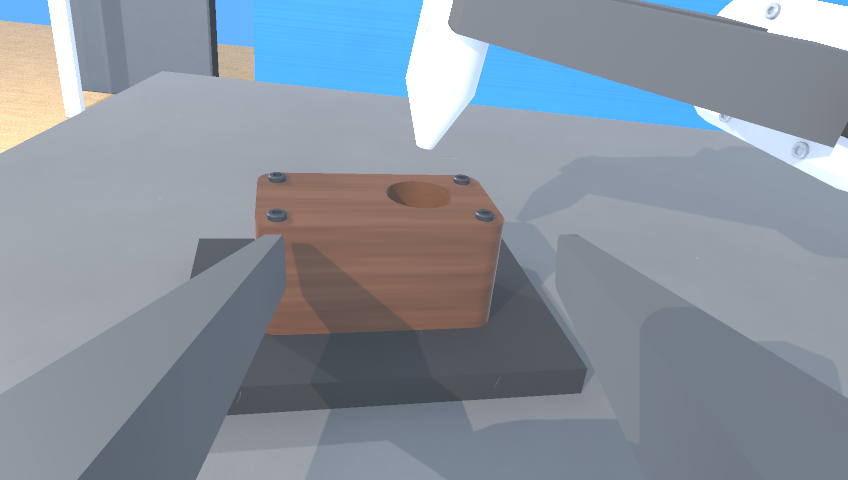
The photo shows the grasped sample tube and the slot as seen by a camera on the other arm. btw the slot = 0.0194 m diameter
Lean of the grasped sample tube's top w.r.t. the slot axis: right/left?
Right
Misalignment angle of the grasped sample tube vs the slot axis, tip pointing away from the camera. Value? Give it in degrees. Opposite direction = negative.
-1.9
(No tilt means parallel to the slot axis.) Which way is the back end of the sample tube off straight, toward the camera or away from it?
Away from the camera, by 1.9°.
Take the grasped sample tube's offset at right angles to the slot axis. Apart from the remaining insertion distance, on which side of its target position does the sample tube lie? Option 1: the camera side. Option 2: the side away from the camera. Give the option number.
1
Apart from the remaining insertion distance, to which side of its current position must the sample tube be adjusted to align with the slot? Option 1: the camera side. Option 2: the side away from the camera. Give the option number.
2
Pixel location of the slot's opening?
x=419, y=194
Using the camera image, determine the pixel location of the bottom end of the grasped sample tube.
x=424, y=146
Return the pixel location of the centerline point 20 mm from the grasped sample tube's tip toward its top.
x=443, y=74
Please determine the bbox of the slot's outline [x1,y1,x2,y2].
[386, 181, 453, 208]
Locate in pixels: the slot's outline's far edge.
x=421, y=181
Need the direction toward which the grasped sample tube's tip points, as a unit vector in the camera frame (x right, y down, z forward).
[-0.24, 0.88, 0.41]
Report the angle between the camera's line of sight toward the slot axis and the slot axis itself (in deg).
67.1
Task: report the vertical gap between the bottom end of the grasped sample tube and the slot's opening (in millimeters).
14.8
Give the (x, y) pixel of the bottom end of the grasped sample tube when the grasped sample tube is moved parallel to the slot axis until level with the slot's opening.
x=419, y=195
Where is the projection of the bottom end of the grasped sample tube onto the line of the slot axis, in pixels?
x=424, y=144
